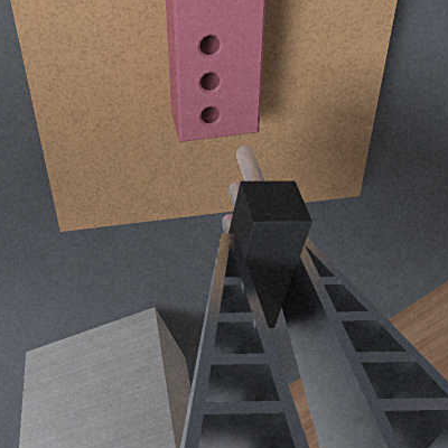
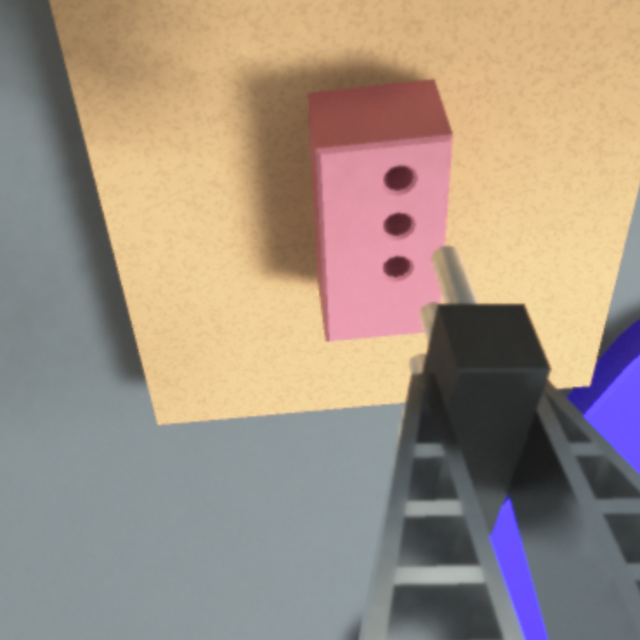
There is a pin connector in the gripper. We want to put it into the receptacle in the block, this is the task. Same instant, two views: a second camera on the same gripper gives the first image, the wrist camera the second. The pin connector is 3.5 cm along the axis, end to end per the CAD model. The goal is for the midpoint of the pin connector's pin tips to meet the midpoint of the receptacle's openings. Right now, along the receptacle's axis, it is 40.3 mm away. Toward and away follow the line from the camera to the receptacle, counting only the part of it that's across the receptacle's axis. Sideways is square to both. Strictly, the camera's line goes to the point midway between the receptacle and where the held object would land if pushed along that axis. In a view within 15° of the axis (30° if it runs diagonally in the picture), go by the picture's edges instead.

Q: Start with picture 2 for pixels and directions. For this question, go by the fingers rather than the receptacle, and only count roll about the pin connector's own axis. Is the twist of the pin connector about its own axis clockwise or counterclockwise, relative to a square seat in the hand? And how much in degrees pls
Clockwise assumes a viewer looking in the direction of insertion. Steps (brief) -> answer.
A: Across its leading end, its midline runs from [420, 312] to [444, 312]
Square in the fingers, that would run from [420, 312] to [444, 312]
So it's rolled about 0°
Final answer: 0 degrees
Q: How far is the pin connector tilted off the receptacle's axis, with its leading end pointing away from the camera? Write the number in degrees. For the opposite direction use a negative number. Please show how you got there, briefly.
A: Leading end at [432, 312]
30 mm back along its center line: [470, 437]
If it were straight, that would be at [465, 445]
The difference has a component of 7.0 px toward the camera
At about 3.96 px/mm, that's 7.0 / 3.96 = 1.8 mm
Its back end leans asin(1.8 / 30) = 3° that way, so its leading end points away from the camera
Final answer: 3
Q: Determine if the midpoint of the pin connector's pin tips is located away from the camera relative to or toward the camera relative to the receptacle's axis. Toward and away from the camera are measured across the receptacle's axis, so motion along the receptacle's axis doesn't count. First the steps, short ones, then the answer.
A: Picture 2: leading end at [432, 312], receptacle at [397, 226]
Picture 1: leading end at [236, 188], receptacle at [210, 82]
Let g be the gap along the axis, d the offset away from picture 2's camera, and s the offset to the right in picture 2
s ≈ 2.6 mm
In picture 2 it looks 16.1 mm out along the axis: 0.64 g + 0.77 d - 0.01 s = 16.1
In picture 1 it looks 29.5 mm out along the axis: 0.47 g - 0.88 d - 0.12 s = 29.5
Solving: g = 40.2 mm, d = -12.4 mm
Final answer: Toward
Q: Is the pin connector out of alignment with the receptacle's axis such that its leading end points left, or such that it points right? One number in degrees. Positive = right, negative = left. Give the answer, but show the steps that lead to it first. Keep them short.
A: Leading end at [432, 312]
30 mm back along its center line: [470, 437]
If it were straight, that would be at [465, 445]
The difference has a component of 6.3 px right
At about 6.66 px/mm, that's 6.3 / 6.66 = 0.9 mm
Its back end leans asin(0.9 / 30) = 2° that way, so its leading end points left
Final answer: -2
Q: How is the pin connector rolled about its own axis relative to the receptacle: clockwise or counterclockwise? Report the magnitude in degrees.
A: 8 degrees clockwise
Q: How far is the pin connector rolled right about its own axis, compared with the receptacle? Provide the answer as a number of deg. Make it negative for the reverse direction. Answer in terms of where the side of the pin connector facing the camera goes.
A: 8
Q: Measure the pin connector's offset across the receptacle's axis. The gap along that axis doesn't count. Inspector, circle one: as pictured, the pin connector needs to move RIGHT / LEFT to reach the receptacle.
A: Left
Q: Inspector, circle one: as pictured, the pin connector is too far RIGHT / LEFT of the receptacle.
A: Right
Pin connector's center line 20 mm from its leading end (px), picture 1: [252, 237]
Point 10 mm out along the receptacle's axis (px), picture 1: [216, 96]
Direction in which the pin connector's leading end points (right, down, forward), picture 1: [-0.04, -0.68, 0.73]
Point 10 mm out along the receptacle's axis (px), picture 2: [404, 256]
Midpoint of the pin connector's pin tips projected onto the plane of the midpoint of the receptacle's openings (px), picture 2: [399, 177]
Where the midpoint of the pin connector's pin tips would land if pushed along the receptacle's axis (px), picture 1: [210, 118]
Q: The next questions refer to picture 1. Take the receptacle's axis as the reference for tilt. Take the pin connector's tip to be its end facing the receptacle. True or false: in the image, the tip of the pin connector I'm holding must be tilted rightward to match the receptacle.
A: False
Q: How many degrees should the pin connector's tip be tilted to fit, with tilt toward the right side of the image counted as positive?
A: -2°
